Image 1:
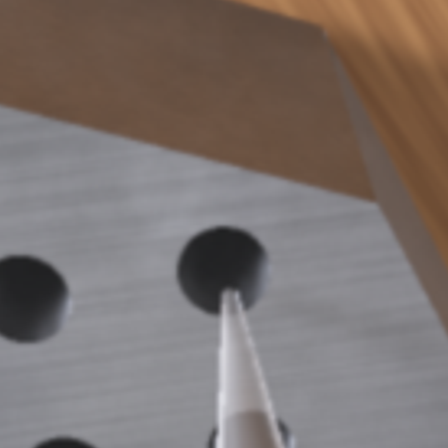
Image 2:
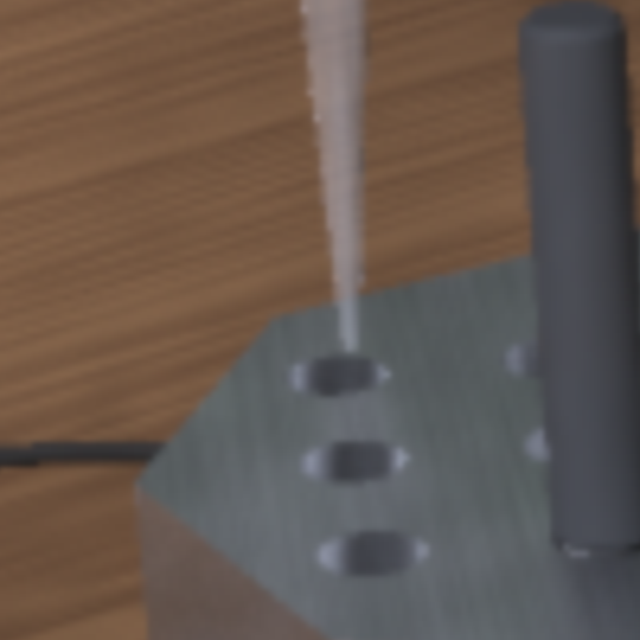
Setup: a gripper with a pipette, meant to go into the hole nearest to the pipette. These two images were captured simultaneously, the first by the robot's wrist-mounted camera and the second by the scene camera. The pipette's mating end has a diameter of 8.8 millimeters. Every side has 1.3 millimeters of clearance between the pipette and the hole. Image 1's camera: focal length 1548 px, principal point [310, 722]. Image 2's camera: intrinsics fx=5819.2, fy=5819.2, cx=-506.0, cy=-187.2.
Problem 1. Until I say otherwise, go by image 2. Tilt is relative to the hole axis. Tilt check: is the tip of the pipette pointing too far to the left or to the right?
left

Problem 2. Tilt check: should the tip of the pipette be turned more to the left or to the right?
right

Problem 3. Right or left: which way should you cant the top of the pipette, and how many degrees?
Left, 1.8 degrees

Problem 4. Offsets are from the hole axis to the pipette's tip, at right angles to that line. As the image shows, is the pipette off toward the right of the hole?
Yes
